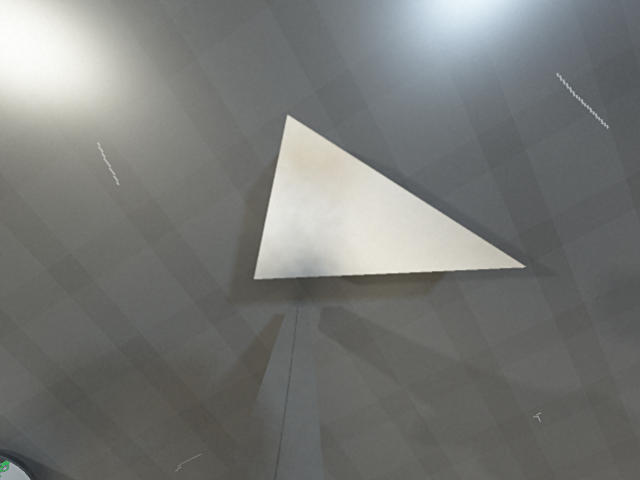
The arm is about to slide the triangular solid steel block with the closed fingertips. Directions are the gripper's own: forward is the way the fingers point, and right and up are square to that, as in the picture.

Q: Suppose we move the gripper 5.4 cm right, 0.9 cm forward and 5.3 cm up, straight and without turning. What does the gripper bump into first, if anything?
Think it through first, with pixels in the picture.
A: Path of the gripper's tip: [298, 317] to [422, 203]
Height above the table: 1.2 cm to 1.2 cm
After 3.6 cm, a finger hits the triangular solid steel block at [344, 254].
Answer: The triangular solid steel block
